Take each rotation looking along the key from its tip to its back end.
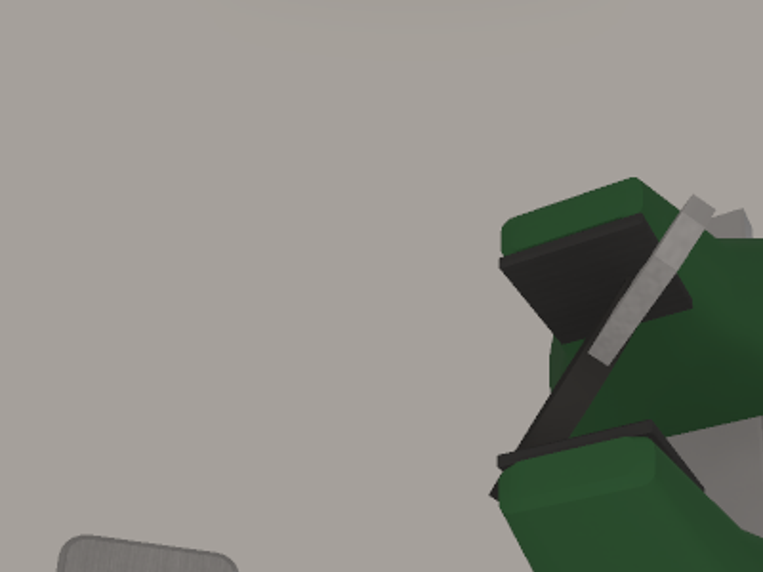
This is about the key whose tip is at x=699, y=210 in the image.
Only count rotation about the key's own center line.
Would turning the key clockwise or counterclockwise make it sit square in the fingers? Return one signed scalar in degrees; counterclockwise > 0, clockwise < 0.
28
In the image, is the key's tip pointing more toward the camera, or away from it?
Toward
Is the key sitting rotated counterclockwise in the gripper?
No
